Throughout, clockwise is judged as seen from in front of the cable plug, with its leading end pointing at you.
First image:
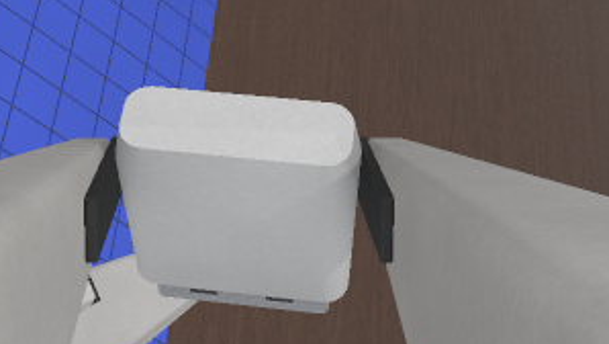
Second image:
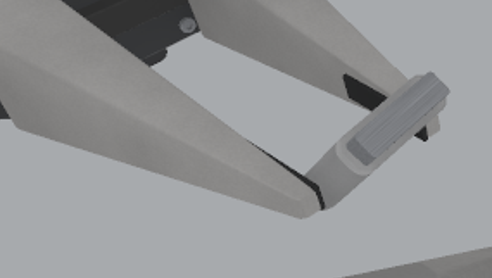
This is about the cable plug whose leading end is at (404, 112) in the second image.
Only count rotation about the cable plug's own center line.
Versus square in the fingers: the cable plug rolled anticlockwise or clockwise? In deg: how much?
Anticlockwise, 8 degrees
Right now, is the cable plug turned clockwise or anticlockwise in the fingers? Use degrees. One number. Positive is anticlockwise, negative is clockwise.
8
